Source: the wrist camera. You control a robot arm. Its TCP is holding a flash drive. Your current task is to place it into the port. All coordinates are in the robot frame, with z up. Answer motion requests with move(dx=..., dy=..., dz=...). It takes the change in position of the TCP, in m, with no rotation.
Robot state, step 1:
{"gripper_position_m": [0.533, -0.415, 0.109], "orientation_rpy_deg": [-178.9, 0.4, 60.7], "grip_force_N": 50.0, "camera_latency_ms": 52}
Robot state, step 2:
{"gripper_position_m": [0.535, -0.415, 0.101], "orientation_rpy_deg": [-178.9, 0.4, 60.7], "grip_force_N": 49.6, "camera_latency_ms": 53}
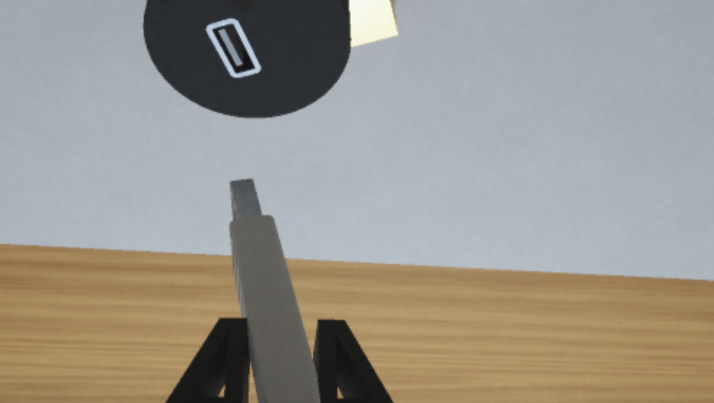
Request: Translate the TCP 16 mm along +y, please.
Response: move(dx=0.000, dy=0.016, dz=0.000)
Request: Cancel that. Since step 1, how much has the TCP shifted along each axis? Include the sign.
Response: [0.002, 0.000, -0.008]
